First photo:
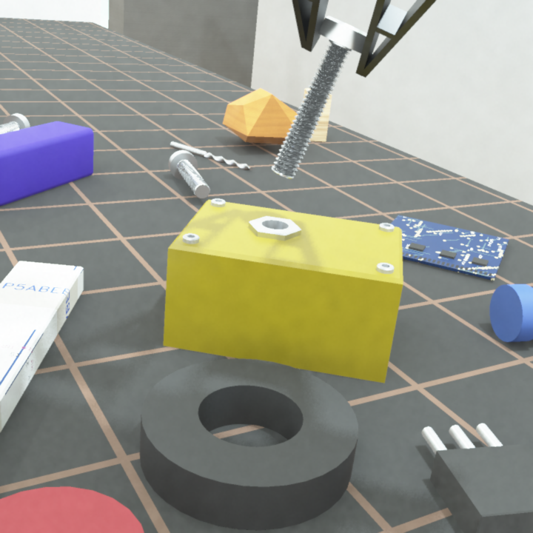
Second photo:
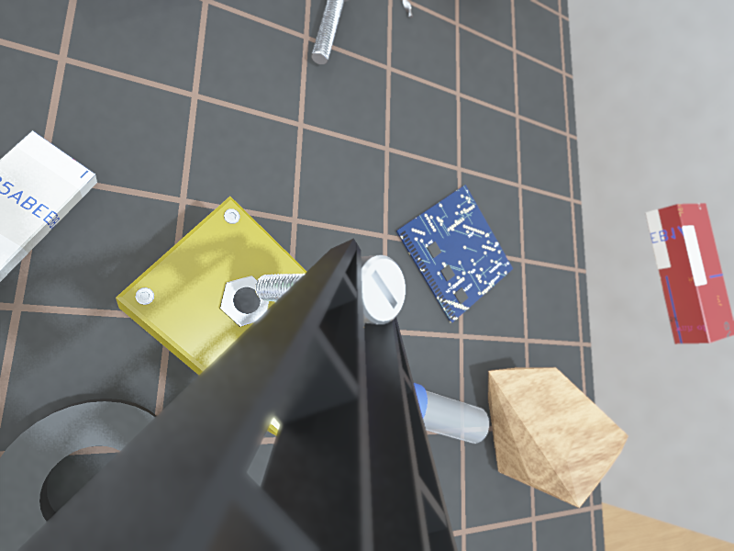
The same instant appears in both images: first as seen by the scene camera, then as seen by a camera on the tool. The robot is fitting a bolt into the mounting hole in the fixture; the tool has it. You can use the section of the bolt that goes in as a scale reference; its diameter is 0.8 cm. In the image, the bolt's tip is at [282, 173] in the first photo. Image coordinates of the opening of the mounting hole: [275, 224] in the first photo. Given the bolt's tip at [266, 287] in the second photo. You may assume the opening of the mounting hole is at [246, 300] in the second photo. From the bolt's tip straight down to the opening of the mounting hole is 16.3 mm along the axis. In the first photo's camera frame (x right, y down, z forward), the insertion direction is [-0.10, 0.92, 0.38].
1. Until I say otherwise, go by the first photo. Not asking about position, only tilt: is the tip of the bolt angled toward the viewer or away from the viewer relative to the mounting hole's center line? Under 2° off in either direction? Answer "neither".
Toward

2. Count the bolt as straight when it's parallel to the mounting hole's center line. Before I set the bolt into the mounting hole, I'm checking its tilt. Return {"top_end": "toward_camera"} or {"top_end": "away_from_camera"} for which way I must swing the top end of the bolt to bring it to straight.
{"top_end": "toward_camera"}

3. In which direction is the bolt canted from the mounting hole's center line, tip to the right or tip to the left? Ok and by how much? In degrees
17.9° left

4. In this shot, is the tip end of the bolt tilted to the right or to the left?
It's tilted to the left.

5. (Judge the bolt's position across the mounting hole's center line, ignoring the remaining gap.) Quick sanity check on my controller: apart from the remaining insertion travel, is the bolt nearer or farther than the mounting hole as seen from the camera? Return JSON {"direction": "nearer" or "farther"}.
{"direction": "farther"}
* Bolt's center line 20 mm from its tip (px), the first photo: [308, 115]
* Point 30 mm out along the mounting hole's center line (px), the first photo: [285, 133]
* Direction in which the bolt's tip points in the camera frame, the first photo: [-0.40, 0.86, 0.31]
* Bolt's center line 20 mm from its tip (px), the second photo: [305, 288]
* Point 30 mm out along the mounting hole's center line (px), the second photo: [271, 288]
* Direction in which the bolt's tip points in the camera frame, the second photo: [-0.69, 0.01, 0.72]
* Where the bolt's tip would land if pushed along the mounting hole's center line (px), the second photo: [253, 294]
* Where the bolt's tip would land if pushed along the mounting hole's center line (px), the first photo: [277, 221]

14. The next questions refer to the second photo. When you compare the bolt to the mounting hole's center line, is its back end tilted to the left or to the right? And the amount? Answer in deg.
16.9° right

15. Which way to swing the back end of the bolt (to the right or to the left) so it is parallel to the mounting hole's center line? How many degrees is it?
16.9° left
